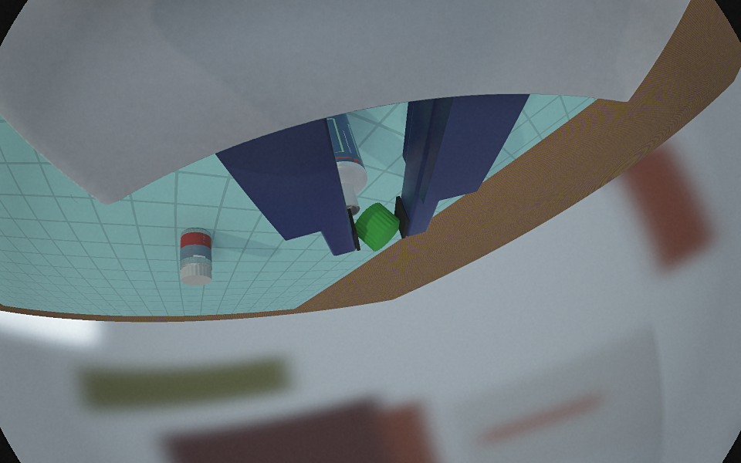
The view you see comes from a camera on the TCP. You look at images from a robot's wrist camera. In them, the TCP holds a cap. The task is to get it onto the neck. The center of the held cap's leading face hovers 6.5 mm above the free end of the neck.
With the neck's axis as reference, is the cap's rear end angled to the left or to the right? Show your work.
Leading end at (367, 218)
10 mm back along its center line: (381, 231)
If it were straight, that would be at (372, 236)
The difference has a component of 10.2 px to the right
At about 2.05 px/mm, that's 10.2 / 2.05 = 5.0 mm
Its rear end leans asin(5.0 / 10) = 30° that way, so its leading end points to the left
Answer: Right
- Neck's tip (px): (346, 212)
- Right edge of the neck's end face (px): (359, 208)
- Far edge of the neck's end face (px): (348, 218)
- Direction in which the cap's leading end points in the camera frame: [-0.71, -0.64, 0.28]
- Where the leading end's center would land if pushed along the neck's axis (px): (364, 207)
